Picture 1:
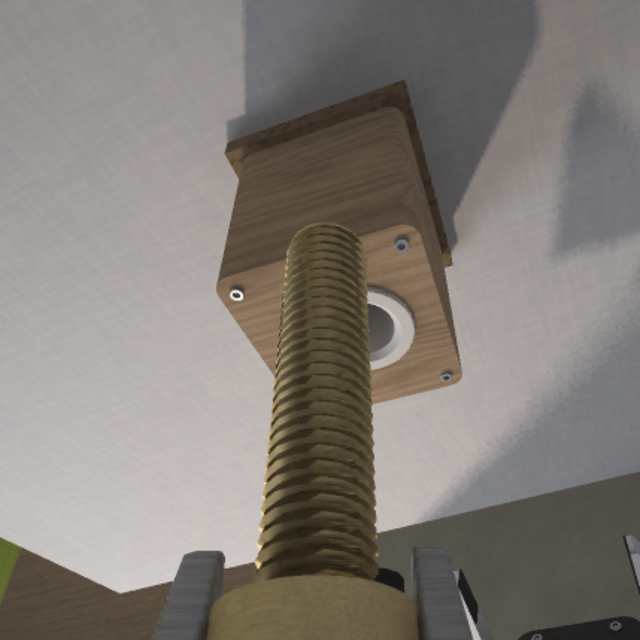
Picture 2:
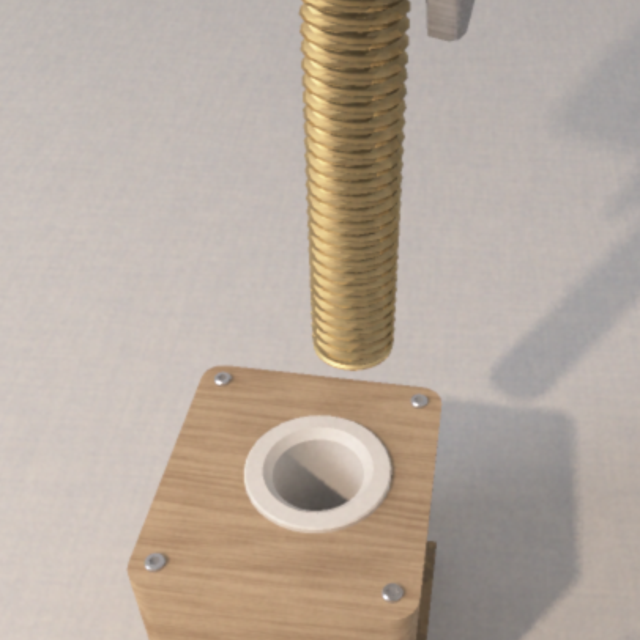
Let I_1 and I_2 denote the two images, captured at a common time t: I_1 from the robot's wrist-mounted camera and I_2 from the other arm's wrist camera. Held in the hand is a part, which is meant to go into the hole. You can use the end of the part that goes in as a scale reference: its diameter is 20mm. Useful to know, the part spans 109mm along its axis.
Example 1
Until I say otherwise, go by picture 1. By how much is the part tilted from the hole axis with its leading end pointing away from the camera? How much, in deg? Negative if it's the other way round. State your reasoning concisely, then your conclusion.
If it were straight, the part would be seen about 35° from end-on
It's seen about 35° from end-on
Its rear end leans 35 - 35 = 0°
So: 0
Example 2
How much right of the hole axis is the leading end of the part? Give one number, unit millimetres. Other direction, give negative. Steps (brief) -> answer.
Leading end at (327, 256), hole at (361, 334)
Gap along the axis ≈ 7.3 mm
Pushed straight in, it lands at (327, 239)
Its miss has a component of 33.6 px left
Scale that way ≈ 3.58 px/mm
Offset = 33.6 / 3.58 = 9.4 mm
So: -9.4
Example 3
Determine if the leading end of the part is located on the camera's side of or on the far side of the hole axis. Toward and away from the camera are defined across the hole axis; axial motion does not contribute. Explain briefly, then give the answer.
Picture 1: leading end at (327, 256), hole at (361, 334)
Picture 2: leading end at (353, 344), hole at (318, 468)
Let g be the gap along the axis, d the offset away from picture 1's camera, and s the offset to the right in picture 1
s ≈ -9.4 mm
In picture 1 it looks -19.2 mm out along the axis: 0.67 g + 0.74 d + 0.03 s = -19.2
In picture 2 it looks 29.4 mm out along the axis: 0.63 g - 0.65 d - 0.42 s = 29.4
Solving: g = 7.3 mm, d = -32.1 mm
So: Camera's side
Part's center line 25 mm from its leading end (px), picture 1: (325, 323)
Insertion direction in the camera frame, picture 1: [-0.06, -0.80, 0.60]
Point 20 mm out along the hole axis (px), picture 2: (315, 406)
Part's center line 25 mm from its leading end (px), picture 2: (353, 261)
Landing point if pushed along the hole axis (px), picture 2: (353, 366)
